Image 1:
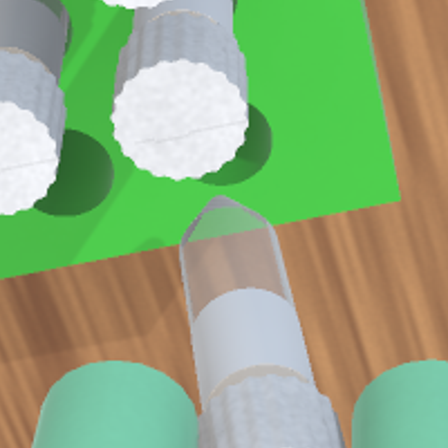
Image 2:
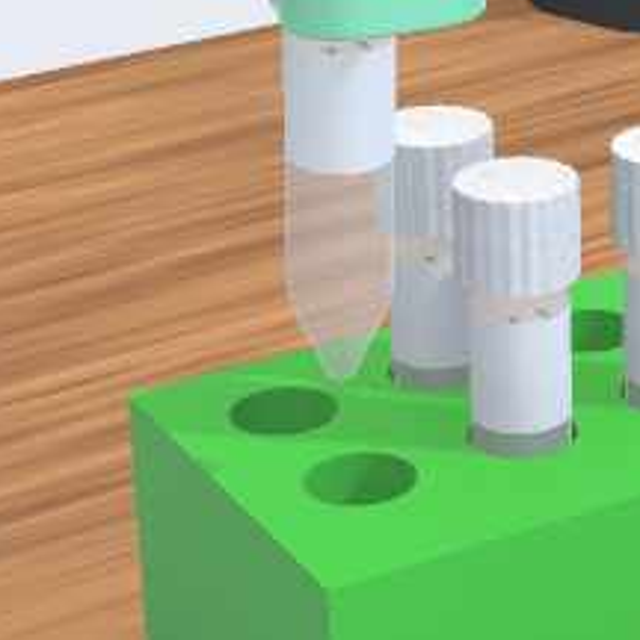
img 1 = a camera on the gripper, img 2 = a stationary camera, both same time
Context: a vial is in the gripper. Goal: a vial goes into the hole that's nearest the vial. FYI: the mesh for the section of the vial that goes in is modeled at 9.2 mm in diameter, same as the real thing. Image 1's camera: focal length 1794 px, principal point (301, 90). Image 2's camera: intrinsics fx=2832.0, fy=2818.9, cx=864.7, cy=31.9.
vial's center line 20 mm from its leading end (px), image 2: (340, 171)
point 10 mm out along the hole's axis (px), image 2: (355, 377)
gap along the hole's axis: 10.4 mm
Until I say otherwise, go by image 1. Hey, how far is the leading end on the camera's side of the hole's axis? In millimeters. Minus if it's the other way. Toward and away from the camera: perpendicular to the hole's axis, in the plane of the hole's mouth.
-1.2
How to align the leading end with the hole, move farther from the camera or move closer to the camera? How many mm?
1.2 mm closer
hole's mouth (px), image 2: (360, 478)
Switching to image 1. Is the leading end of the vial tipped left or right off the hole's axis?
left
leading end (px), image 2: (340, 374)
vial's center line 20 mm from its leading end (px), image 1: (243, 321)
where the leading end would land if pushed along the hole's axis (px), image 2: (346, 480)
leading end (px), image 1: (219, 205)
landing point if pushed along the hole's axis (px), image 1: (219, 152)
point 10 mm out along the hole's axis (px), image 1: (222, 192)
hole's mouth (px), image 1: (221, 141)
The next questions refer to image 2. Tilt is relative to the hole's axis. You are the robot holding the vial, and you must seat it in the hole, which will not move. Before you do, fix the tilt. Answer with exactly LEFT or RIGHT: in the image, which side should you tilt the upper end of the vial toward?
LEFT
